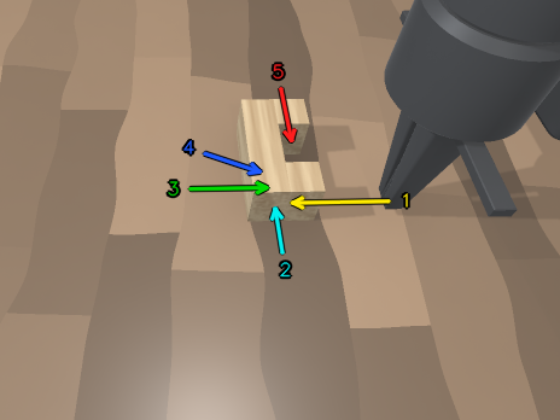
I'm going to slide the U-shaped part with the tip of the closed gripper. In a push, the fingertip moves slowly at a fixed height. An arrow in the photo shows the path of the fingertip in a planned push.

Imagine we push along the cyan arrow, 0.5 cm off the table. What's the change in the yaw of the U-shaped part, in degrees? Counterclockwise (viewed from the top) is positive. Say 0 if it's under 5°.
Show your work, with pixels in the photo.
The push goes from (282, 252) to (275, 208).
In the photo, it goes mostly up.
The center of mass is at (272, 158). Projected to the push's height, it's at (269, 168).
The push's line passes through the center of mass.
Pushing up, through the center of mass, slides it with almost no turn.
Answer: 0
